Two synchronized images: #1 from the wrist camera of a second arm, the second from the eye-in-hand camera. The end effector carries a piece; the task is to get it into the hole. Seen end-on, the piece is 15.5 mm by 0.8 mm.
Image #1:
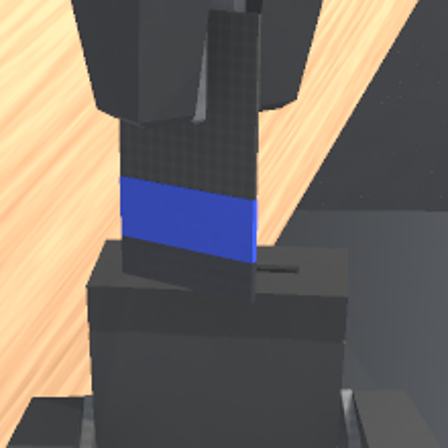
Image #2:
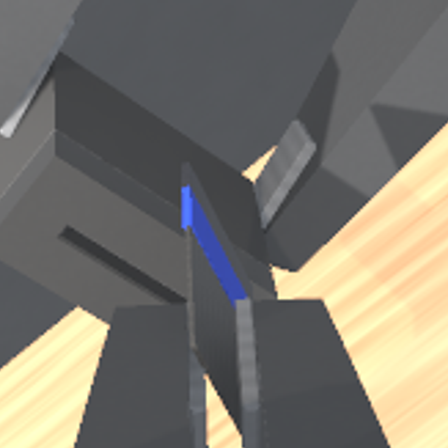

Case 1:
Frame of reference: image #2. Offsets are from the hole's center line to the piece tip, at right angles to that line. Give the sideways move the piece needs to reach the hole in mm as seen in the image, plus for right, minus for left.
-8.7 mm
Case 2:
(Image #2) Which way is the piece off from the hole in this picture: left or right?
right
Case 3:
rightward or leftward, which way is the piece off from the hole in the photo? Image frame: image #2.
rightward
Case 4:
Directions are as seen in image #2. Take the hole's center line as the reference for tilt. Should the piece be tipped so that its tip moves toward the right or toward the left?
Its tip should move toward the left.
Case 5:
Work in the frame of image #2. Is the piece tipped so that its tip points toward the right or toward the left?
Its tip points toward the right.
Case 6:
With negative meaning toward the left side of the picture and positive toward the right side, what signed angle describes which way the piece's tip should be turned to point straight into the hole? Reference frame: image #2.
-3°
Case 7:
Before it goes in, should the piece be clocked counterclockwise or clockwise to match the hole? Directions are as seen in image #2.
counterclockwise
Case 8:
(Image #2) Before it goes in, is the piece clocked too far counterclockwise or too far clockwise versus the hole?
clockwise
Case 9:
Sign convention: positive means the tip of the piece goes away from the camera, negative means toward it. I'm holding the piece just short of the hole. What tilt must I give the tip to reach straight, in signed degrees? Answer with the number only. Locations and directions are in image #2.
4
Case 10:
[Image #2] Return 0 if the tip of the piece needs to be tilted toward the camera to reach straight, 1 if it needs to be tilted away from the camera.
1
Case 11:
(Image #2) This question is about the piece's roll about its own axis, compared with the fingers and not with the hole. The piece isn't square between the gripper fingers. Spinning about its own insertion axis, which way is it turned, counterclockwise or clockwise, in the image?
counterclockwise
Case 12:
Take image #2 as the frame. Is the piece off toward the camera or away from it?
toward
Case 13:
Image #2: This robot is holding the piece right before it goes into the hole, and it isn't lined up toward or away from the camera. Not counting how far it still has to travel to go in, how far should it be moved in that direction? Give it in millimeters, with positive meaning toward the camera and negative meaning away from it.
-5.3 mm
